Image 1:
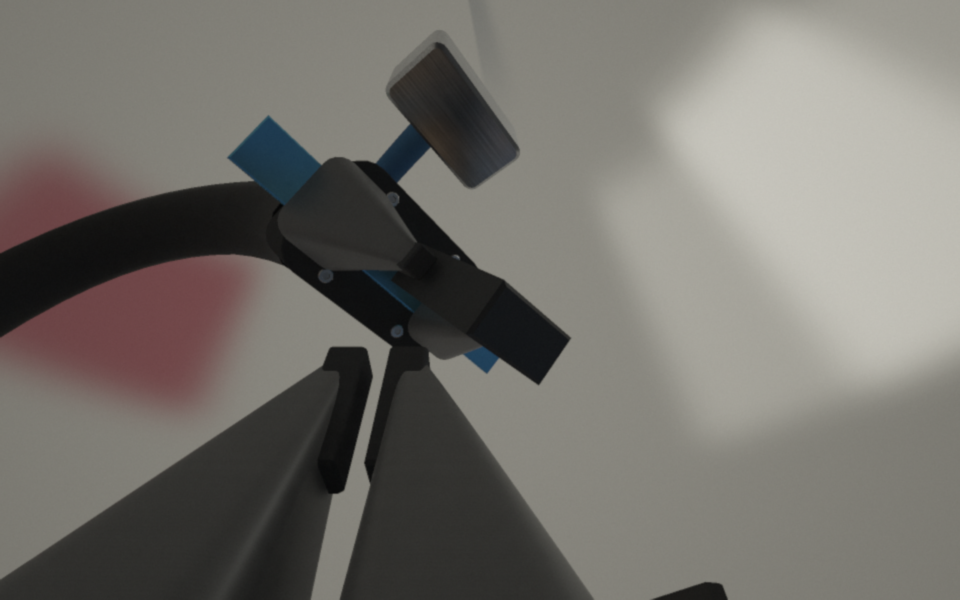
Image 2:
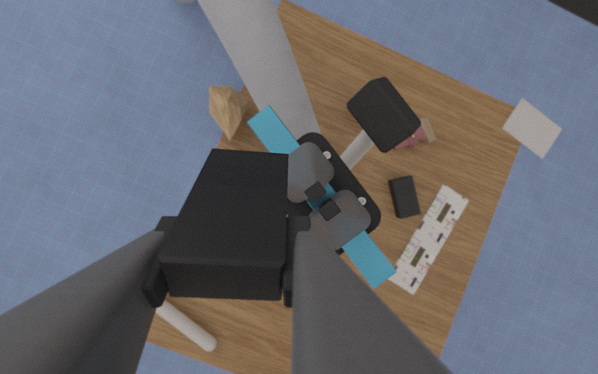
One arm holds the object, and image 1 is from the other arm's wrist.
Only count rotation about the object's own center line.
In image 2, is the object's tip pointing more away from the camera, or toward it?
away

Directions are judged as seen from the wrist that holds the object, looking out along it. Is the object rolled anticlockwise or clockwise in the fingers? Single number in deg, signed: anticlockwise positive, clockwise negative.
-5.2
